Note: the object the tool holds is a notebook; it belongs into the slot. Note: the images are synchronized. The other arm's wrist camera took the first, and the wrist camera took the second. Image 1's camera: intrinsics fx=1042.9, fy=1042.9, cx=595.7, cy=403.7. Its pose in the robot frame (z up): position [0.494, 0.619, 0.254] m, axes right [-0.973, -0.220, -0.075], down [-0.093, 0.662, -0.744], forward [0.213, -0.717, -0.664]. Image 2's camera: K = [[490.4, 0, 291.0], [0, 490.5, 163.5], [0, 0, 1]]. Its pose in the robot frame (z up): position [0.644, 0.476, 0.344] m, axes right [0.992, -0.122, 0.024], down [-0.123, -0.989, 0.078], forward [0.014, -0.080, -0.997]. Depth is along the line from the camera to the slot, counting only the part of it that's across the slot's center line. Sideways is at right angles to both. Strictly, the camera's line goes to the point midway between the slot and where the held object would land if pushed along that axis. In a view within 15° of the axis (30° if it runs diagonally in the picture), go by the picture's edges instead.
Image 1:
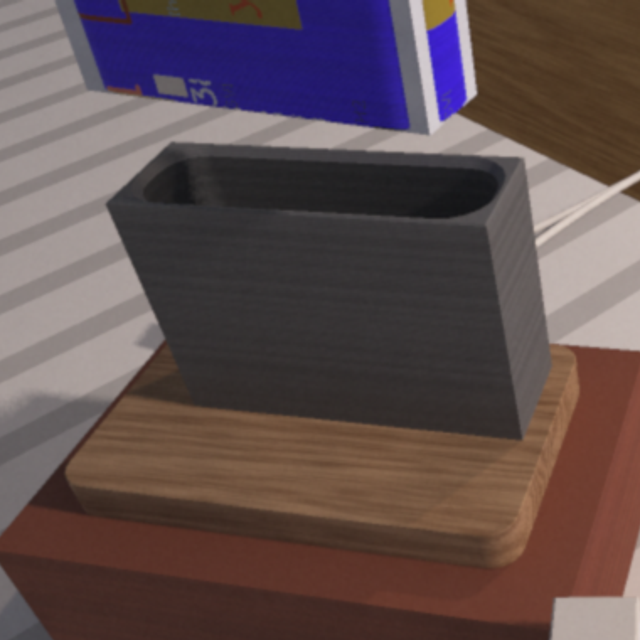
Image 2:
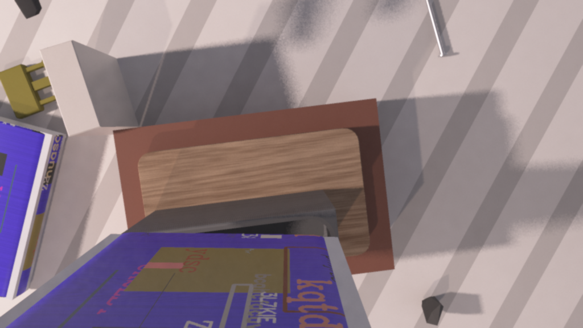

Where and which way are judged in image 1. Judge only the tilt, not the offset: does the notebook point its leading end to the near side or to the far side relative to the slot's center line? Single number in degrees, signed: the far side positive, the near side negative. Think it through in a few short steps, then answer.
Leading end at (279, 92)
10 mm back along its center line: (268, 47)
If it were straight, that would be at (266, 47)
The difference has a component of 0.5 px to the far side
At about 1.78 px/mm, that's 0.5 / 1.78 = 0.3 mm
Its rear end leans asin(0.3 / 10) = 2° that way, so its leading end points to the near side
Final answer: -2

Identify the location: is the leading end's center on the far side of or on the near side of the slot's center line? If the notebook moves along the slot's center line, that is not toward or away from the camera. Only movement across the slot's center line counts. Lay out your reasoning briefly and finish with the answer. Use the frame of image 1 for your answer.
Image 1: leading end at (279, 92), slot at (315, 179)
Image 2: leading end at (223, 262), slot at (231, 256)
Let g be the gap along the axis, d the offset away from image 1's camera, and s the offset to the right in image 1
s ≈ -2.2 mm
In image 1 it looks 19.6 mm out along the axis: 0.89 g + 0.46 d = 19.6
In image 2 it looks -2.3 mm across the axis (right is positive): 0.86 d - 0.51 s = -2.3
Solving: g = 24.1 mm, d = -4.0 mm
Final answer: Near side

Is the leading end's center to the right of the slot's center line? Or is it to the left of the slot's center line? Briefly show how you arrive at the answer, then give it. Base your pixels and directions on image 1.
Leading end at (279, 92), slot at (315, 179)
Gap along the axis ≈ 24.1 mm
Pushed straight in, it lands at (307, 189)
Its miss has a component of 9.8 px left
Scale that way ≈ 4.34 px/mm
Offset = 9.8 / 4.34 = 2.3 mm
Final answer: Left

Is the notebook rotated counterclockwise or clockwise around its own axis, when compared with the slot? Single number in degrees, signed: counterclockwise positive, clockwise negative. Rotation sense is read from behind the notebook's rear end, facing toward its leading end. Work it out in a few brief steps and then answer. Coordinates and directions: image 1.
Across its leading end, its midline runs from (121, 72) to (456, 114)
Matched to the slot, that would run from (104, 82) to (467, 102)
So it's rolled about 8° clockwise
Final answer: -8

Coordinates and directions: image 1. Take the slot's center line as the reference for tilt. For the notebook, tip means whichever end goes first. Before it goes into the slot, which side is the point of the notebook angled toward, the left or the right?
It's angled toward the left.

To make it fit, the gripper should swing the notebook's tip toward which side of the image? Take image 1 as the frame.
Right
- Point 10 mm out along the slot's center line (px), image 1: (304, 141)
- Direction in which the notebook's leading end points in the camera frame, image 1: [0.04, 0.77, 0.63]
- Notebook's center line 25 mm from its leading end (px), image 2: (213, 286)
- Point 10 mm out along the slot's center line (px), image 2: (229, 263)
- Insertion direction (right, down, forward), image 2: [-0.02, -0.08, 1.00]
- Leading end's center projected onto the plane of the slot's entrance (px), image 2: (229, 246)

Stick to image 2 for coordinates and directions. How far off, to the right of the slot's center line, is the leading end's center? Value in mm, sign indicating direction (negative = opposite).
-2.4

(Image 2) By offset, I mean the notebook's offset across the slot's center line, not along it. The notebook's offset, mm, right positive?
-2.4 mm
